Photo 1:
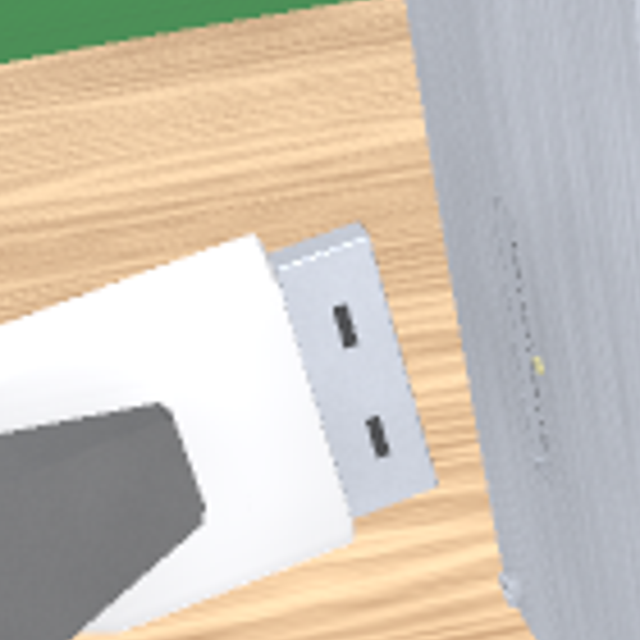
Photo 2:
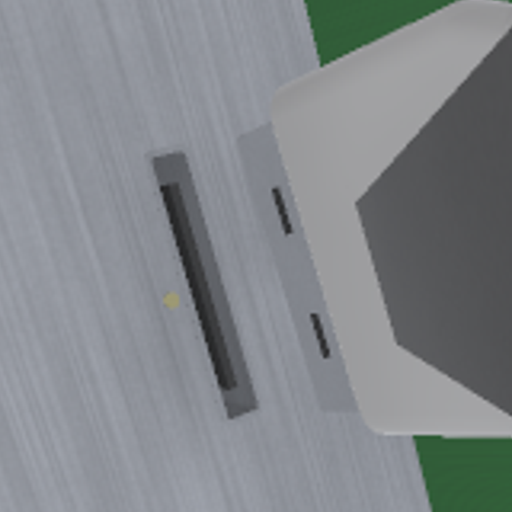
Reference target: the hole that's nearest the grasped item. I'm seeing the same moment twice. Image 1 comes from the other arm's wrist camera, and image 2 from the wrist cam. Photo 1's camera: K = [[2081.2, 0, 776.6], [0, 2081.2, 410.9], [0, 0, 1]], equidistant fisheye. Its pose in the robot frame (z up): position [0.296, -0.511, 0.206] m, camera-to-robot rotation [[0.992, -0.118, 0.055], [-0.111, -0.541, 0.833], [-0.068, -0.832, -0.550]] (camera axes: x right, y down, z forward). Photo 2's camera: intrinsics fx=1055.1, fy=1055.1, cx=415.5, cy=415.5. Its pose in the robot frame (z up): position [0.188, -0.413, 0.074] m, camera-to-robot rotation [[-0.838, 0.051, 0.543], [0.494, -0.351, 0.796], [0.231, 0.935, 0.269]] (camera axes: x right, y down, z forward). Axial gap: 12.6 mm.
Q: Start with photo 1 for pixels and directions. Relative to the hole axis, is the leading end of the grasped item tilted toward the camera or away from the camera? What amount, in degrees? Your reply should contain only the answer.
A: Toward, 4 degrees
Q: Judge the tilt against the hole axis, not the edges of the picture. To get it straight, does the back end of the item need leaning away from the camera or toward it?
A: Toward the camera
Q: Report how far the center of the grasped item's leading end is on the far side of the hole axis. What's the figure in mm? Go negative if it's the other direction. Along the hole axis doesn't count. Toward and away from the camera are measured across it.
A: +4.7
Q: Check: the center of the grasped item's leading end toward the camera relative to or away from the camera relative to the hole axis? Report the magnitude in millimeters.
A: Away, 4.7 mm
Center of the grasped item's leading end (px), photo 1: [400, 357]
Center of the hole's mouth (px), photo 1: [522, 344]
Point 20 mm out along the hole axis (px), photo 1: [353, 400]
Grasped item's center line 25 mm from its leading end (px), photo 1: [189, 436]
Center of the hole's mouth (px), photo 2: [207, 288]
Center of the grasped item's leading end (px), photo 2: [293, 273]
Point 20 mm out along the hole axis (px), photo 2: [285, 286]
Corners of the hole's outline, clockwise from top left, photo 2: [150, 158], [184, 150], [258, 408], [228, 420]
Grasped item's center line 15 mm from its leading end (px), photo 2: [364, 259]
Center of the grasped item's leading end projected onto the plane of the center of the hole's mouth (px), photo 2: [243, 276]
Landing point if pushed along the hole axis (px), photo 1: [504, 323]
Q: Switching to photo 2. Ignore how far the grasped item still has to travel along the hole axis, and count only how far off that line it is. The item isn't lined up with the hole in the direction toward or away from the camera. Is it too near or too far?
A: Too far
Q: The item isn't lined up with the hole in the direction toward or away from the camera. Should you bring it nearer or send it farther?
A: Nearer
